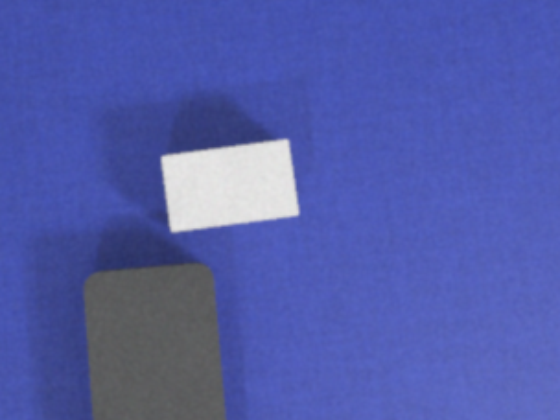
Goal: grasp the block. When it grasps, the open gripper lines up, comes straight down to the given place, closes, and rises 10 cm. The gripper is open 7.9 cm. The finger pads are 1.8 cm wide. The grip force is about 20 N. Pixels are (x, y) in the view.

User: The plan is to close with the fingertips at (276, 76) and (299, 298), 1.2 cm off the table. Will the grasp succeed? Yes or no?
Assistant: Yes
